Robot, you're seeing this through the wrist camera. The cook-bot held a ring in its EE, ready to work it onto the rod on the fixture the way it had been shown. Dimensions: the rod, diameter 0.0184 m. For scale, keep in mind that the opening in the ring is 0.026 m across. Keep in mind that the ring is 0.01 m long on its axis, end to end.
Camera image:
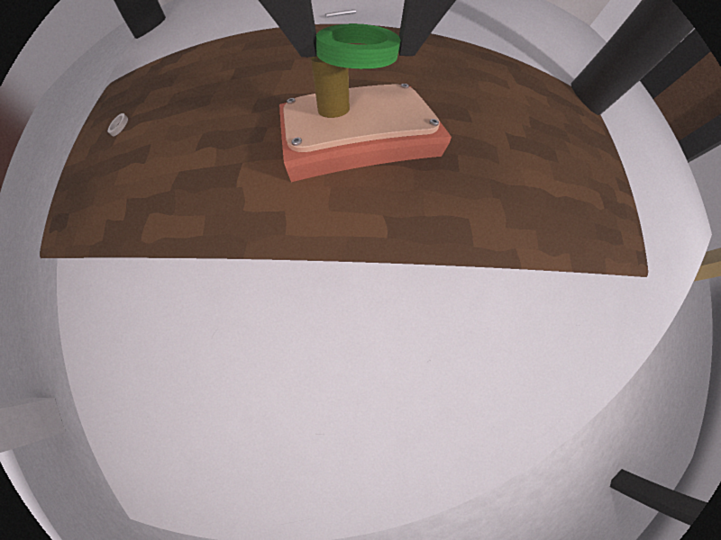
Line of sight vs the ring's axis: 66°
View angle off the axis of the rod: 71°
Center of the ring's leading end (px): (357, 52)
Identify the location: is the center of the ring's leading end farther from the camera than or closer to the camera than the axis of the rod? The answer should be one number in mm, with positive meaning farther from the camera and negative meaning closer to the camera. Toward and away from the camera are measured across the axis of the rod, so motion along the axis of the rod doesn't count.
-9
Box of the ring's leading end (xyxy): [316, 39, 397, 69]
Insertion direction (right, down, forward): [-0.01, 0.36, 0.93]
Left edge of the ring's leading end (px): (316, 53)
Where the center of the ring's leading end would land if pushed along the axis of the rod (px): (357, 60)
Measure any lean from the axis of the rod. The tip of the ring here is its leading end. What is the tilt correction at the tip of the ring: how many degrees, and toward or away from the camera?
6° toward the camera
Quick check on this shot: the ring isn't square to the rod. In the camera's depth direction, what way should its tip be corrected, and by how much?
Toward the camera, 6°
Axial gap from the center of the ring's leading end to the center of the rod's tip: 5 mm
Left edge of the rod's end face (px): (311, 58)
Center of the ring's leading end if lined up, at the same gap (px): (328, 48)
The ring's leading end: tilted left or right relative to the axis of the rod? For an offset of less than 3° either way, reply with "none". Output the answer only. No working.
Left
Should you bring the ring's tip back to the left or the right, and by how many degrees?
The right, 4°
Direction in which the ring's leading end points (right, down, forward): [-0.09, 0.28, 0.96]
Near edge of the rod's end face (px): (328, 62)
